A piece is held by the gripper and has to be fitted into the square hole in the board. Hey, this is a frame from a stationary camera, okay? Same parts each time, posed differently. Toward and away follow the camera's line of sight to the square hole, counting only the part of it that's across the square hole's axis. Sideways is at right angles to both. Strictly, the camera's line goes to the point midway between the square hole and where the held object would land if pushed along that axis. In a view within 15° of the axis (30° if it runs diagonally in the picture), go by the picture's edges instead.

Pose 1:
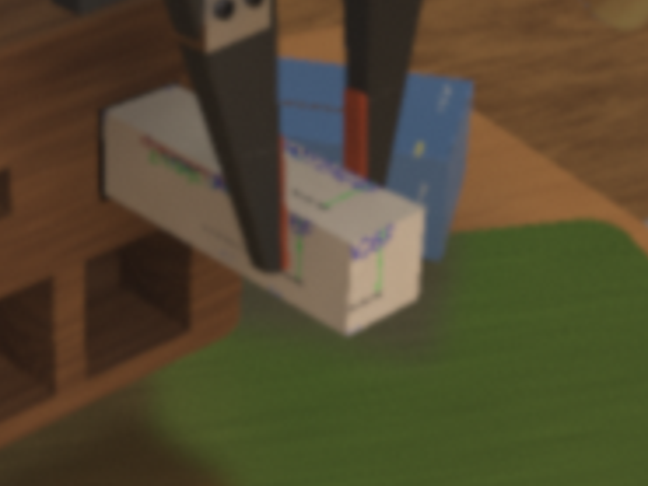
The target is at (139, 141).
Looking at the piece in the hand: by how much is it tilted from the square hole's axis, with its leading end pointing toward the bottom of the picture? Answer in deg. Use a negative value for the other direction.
0
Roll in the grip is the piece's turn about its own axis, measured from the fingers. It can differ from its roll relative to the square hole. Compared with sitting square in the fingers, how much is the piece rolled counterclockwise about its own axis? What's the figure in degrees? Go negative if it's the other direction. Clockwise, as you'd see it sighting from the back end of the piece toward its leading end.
-3
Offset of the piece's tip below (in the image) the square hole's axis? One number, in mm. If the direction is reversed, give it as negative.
-0.7
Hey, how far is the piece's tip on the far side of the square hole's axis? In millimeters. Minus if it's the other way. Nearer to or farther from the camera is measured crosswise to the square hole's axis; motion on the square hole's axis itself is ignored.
-0.9
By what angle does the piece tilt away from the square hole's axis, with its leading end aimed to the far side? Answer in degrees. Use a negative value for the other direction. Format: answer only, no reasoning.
0
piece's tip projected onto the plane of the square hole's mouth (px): (138, 137)
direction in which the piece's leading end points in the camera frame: [-0.65, -0.32, 0.68]

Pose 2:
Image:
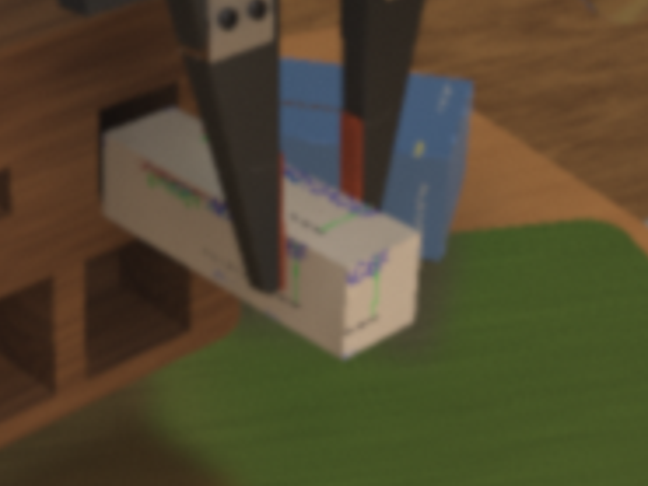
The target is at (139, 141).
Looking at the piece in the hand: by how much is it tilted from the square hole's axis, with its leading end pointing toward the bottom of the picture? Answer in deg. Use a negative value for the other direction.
0
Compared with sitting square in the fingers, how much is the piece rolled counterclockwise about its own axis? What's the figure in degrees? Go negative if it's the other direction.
0
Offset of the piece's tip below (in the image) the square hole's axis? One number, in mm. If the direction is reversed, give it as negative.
4.3
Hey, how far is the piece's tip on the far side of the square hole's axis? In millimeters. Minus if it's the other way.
3.2
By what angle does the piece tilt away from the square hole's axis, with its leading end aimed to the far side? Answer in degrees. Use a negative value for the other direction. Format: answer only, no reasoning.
0
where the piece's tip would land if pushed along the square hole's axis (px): (138, 160)
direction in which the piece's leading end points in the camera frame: [-0.65, -0.32, 0.69]

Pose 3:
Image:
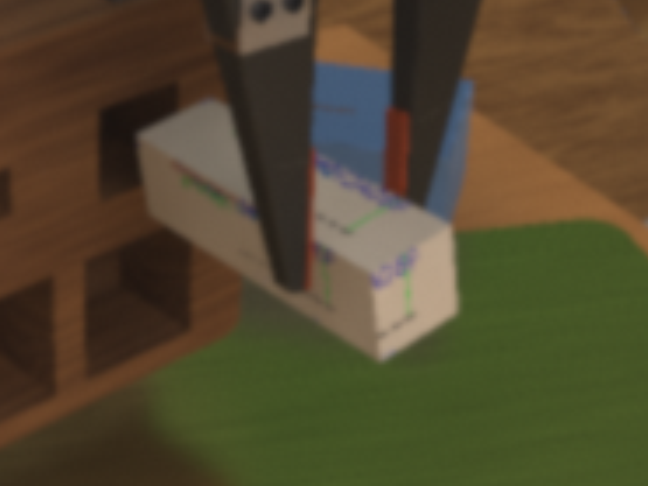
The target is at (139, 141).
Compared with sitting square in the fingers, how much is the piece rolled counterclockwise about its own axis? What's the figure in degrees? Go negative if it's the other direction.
9
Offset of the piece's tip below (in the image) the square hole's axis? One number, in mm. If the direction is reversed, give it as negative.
-1.7
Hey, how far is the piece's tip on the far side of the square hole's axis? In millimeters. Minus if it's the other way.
2.0
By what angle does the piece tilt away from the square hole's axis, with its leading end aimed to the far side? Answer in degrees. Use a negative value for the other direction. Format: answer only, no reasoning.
4
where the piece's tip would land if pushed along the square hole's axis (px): (147, 138)
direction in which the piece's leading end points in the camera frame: [-0.59, -0.31, 0.74]

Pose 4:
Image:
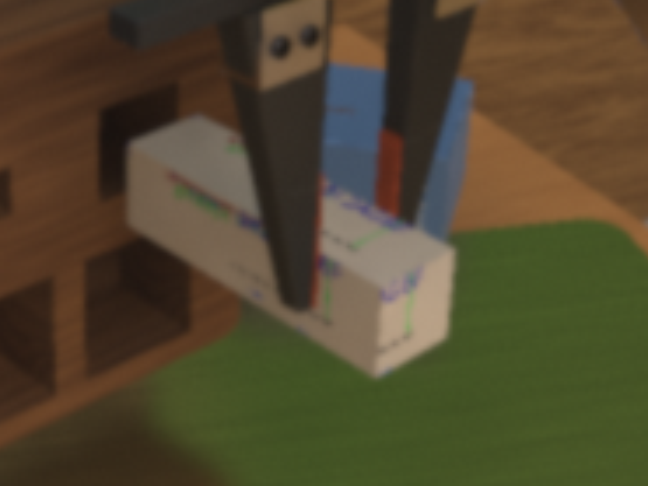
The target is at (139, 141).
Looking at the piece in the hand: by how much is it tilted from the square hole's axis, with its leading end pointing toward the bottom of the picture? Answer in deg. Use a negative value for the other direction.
-1
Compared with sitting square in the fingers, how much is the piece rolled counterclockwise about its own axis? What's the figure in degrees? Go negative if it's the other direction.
0
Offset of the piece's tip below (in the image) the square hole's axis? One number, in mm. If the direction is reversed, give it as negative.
3.1
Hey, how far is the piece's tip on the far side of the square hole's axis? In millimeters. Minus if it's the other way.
2.1
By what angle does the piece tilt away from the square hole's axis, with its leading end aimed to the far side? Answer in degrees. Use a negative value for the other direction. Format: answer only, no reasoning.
-1
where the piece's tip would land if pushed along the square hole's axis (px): (138, 155)
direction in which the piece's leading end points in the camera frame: [-0.65, -0.33, 0.68]

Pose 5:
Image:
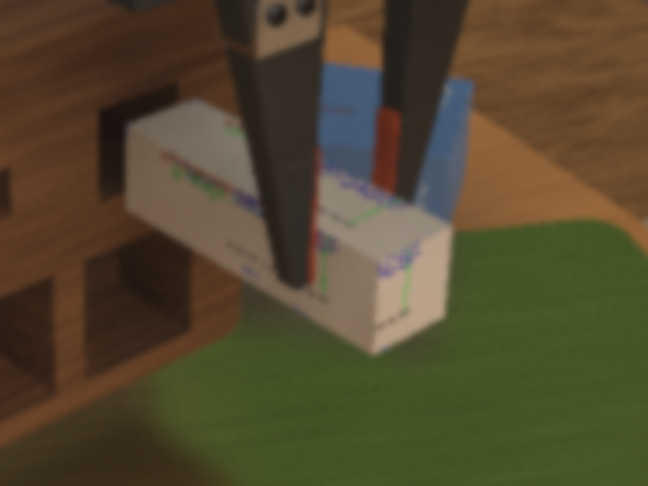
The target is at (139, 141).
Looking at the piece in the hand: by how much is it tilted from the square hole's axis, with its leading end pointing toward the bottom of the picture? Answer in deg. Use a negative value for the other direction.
0
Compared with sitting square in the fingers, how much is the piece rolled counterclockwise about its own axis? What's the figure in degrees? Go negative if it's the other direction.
0
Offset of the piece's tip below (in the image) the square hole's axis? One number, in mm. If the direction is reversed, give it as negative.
0.0
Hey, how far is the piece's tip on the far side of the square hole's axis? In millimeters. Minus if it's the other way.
0.0
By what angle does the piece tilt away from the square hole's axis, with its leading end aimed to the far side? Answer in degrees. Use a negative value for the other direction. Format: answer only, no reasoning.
0
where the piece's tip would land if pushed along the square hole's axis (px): (139, 141)
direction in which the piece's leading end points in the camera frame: [-0.65, -0.32, 0.69]

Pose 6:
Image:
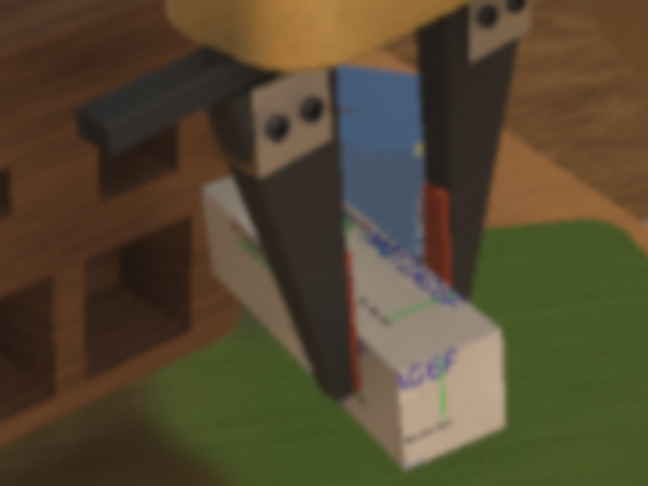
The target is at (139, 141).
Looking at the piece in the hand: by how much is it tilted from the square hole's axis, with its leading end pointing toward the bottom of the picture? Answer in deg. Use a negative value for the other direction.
-9
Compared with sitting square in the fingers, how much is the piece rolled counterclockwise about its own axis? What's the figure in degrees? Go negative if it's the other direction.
0
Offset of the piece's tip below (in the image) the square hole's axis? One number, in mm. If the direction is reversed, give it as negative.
2.3
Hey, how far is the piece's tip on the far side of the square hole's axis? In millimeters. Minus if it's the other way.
-2.8
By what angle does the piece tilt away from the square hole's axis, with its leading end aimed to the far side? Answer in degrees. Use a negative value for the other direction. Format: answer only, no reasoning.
13
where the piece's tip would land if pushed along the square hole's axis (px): (127, 146)
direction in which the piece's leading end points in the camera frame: [-0.42, -0.36, 0.84]

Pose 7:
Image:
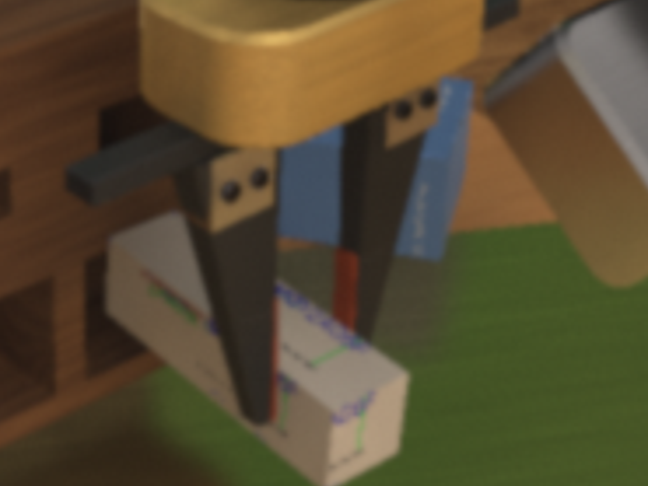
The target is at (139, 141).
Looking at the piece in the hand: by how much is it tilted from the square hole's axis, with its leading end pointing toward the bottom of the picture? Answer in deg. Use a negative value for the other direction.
-5
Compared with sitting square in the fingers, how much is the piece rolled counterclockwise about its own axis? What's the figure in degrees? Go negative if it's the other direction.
-1
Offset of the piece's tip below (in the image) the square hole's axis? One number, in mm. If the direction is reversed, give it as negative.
25.3
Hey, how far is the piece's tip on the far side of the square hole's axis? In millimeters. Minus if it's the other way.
21.6
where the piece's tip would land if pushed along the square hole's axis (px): (138, 257)
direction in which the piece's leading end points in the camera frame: [-0.62, -0.39, 0.69]

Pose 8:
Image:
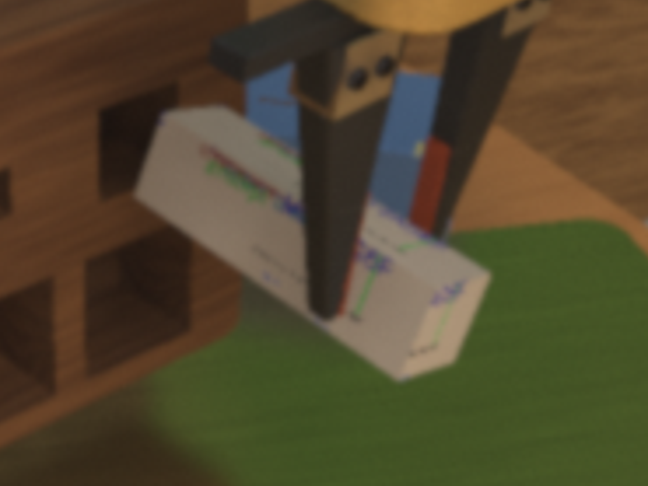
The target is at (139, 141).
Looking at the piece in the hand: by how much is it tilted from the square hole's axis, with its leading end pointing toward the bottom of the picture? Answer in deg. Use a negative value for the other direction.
-4
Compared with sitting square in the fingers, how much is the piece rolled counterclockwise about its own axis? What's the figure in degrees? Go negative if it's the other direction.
-16
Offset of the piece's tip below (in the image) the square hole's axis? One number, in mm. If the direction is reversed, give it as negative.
-2.7
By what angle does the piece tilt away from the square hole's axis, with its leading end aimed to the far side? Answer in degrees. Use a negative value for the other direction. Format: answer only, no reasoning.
-9
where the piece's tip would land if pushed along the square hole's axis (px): (143, 131)
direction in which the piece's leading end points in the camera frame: [-0.70, -0.44, 0.57]
